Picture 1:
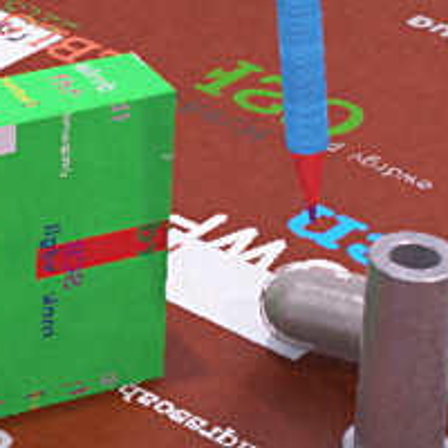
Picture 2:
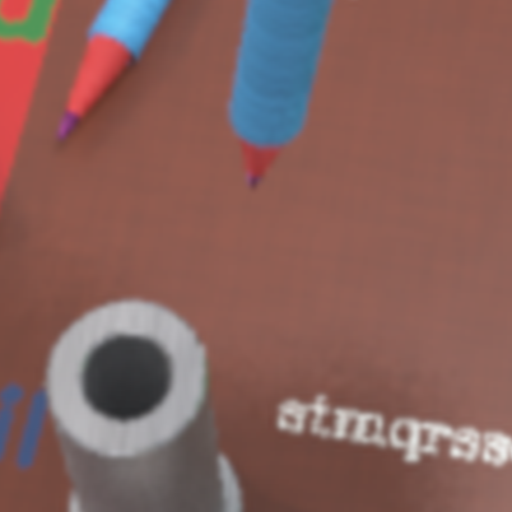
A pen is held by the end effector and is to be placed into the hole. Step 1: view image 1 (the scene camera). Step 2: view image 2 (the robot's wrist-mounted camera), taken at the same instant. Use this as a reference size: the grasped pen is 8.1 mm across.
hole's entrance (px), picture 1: x=414, y=254
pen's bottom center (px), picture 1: x=312, y=222
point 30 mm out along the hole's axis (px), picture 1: x=426, y=118
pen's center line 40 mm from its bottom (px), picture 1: x=300, y=29
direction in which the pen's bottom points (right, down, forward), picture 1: [0.09, 0.95, 0.28]
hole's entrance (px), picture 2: x=126, y=375
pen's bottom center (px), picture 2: x=252, y=184
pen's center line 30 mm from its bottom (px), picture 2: x=280, y=47
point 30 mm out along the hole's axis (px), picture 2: x=101, y=258
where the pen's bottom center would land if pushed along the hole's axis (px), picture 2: x=256, y=228
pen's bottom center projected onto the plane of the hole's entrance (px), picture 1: x=309, y=273

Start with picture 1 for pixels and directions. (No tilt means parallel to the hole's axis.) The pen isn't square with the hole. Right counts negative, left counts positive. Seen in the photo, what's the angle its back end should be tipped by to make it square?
-7°

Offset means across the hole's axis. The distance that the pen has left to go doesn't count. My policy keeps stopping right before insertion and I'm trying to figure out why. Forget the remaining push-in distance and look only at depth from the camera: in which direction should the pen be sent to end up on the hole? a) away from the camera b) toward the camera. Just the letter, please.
a

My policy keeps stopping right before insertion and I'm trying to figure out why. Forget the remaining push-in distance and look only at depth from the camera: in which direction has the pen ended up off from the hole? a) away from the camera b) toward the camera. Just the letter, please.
b

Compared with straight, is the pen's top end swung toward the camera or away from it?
The top end is swung away from the camera.
